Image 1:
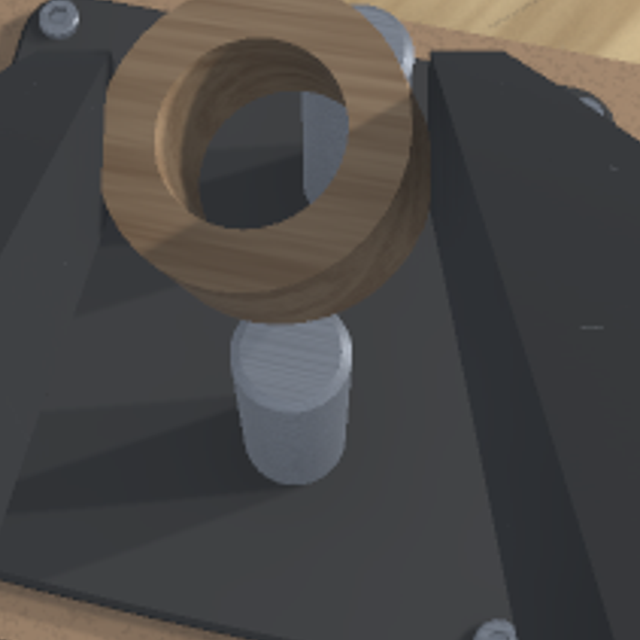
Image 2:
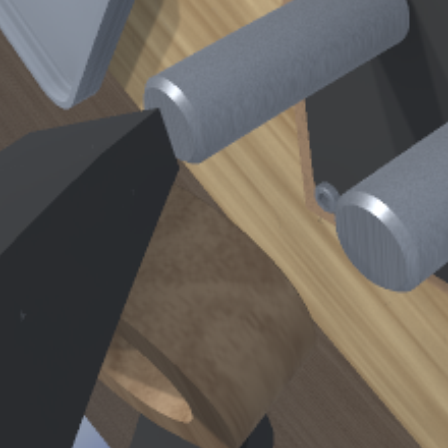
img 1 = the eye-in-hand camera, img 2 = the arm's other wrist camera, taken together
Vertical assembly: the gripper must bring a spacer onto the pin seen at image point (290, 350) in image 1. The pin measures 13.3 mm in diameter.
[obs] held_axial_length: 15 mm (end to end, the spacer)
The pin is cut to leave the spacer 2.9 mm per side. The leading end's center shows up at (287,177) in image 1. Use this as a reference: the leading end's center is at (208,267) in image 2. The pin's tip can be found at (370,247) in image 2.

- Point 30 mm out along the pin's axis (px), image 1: (286,256)
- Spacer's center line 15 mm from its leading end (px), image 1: (250,133)
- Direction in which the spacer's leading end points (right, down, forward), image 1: [0.22, 0.38, 0.90]
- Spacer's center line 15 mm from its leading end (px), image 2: (127,363)
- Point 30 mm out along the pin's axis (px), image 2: (161,404)
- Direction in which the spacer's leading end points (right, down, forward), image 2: [0.54, -0.72, 0.45]
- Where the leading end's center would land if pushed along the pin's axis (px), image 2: (284,215)
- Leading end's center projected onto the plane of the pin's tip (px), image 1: (288,219)
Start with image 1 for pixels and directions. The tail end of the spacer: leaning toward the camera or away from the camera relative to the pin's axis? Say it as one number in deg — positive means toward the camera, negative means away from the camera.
+5
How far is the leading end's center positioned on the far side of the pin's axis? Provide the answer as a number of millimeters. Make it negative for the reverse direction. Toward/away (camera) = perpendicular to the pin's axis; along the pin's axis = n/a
+15.2
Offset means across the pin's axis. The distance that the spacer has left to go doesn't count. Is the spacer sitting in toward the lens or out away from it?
out
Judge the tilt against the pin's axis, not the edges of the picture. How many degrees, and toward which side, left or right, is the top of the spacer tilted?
13 degrees, left
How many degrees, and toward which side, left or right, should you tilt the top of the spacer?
13 degrees, right
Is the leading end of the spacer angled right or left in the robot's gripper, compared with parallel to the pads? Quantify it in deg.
Right, 12°
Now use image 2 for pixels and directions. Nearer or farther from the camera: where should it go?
nearer
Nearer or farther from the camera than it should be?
farther
